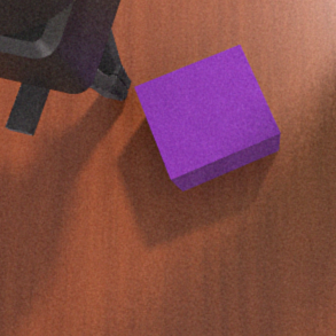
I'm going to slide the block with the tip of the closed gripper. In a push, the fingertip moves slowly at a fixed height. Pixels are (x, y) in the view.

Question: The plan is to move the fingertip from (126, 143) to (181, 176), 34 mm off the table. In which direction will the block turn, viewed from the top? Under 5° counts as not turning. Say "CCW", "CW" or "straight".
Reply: CCW
